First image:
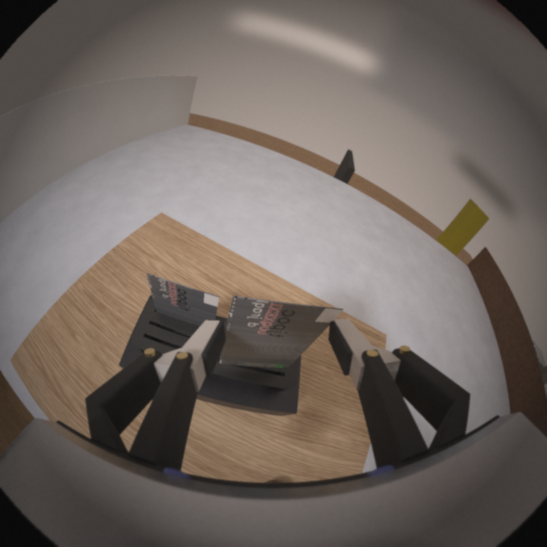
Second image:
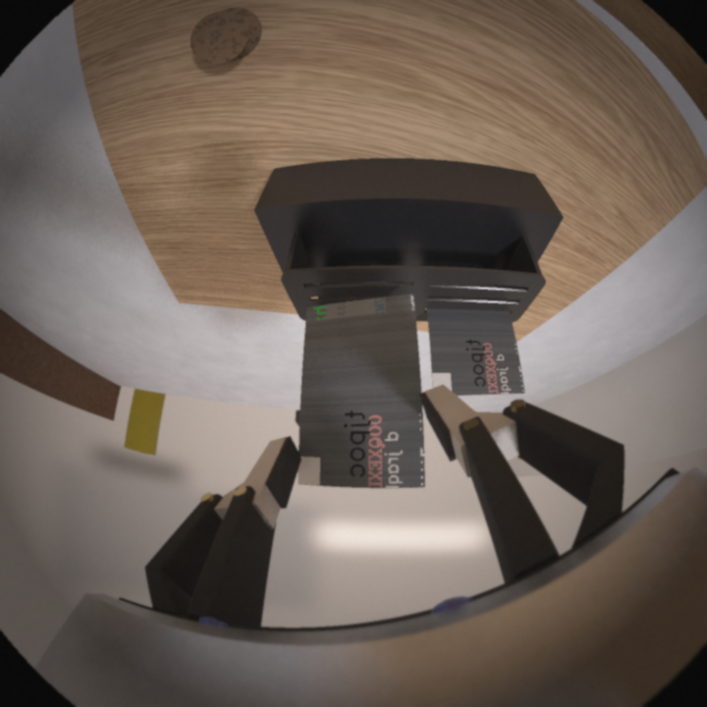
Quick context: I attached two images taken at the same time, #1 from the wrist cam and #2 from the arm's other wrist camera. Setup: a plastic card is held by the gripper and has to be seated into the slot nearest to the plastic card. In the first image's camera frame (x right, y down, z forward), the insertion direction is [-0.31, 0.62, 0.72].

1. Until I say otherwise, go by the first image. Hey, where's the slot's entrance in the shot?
(252, 367)

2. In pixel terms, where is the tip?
(254, 366)

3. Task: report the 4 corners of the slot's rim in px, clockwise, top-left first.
(219, 357), (285, 372), (284, 376), (218, 361)

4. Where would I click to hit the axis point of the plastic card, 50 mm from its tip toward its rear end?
(271, 338)

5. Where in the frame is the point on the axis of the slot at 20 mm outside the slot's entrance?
(258, 361)

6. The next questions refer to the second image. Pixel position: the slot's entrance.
(357, 284)

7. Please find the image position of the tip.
(358, 300)

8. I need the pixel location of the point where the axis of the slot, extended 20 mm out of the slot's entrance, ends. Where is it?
(356, 317)

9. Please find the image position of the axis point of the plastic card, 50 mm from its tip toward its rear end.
(358, 403)

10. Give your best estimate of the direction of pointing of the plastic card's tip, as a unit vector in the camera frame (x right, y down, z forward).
[0.00, -0.94, 0.34]

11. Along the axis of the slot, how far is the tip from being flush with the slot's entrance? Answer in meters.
0.0113 m

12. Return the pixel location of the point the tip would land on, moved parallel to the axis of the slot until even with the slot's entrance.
(359, 282)

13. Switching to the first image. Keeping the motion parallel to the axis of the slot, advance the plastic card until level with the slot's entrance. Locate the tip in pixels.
(251, 369)

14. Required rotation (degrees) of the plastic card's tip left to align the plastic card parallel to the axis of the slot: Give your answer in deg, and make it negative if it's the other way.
2

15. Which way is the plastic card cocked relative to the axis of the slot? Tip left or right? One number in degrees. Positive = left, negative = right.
-2

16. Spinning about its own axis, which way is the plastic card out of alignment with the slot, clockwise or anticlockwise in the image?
It's out anticlockwise.

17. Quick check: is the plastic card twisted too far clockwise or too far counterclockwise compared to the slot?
counterclockwise

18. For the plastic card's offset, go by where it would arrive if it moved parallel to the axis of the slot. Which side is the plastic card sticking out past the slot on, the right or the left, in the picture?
left

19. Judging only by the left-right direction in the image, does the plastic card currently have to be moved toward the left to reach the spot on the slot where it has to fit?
No

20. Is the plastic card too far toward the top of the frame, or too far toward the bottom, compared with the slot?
Too far toward the bottom

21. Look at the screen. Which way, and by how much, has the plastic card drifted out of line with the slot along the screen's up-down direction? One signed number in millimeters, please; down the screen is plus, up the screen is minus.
+1.5 mm

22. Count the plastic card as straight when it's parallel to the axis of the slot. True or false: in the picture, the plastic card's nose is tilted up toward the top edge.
False

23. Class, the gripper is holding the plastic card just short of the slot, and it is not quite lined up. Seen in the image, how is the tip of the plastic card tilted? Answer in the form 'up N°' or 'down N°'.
down 3°

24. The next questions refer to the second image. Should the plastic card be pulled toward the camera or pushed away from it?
pushed

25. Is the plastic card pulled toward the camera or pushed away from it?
pulled
